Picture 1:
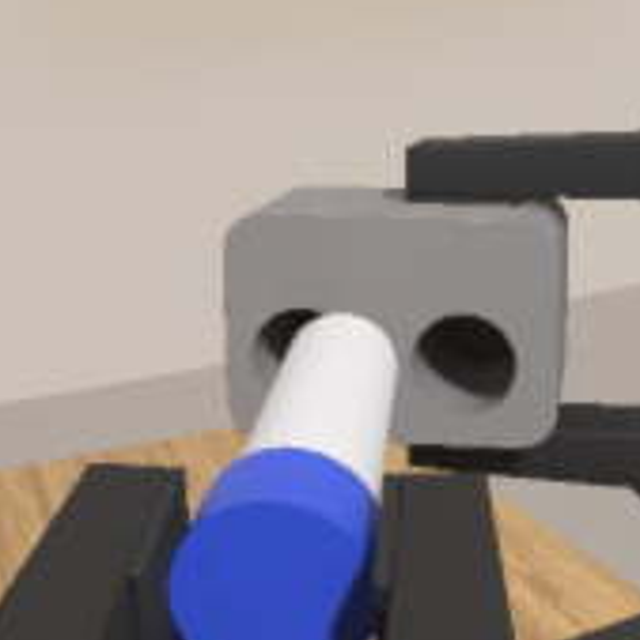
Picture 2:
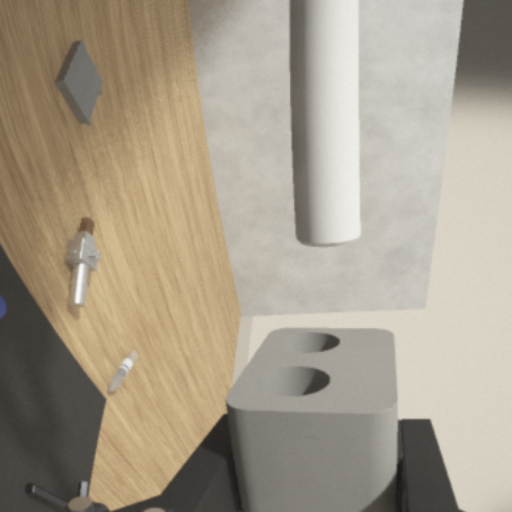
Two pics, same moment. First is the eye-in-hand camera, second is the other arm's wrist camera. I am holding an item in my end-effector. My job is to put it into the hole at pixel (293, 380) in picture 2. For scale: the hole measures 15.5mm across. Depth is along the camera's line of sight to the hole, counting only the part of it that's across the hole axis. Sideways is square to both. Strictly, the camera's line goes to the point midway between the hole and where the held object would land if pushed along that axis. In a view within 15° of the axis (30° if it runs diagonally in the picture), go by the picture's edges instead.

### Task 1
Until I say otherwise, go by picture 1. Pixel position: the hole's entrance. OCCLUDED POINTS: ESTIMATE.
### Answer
(463, 365)
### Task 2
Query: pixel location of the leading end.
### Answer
(342, 365)
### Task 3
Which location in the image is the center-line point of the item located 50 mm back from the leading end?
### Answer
(299, 507)
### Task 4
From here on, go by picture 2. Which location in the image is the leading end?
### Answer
(328, 239)
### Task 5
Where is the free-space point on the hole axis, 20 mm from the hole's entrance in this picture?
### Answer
(288, 287)
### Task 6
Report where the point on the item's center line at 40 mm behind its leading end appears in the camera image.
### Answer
(324, 52)
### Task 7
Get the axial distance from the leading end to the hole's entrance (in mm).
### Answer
27.7 mm
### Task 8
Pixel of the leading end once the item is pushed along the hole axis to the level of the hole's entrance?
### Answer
(330, 359)
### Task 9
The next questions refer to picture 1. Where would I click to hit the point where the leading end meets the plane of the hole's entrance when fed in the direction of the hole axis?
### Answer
(379, 318)
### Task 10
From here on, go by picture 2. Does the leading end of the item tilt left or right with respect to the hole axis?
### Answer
right
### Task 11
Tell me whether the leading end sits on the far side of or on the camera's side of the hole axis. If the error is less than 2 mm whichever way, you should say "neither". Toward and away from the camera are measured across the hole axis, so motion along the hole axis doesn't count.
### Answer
far side
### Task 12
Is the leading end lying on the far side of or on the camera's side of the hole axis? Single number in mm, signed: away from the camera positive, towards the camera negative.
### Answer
11.1
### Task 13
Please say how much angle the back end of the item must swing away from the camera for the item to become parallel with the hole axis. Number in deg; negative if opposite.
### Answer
6
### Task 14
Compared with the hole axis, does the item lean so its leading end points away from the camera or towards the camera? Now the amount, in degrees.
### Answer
away, 6°
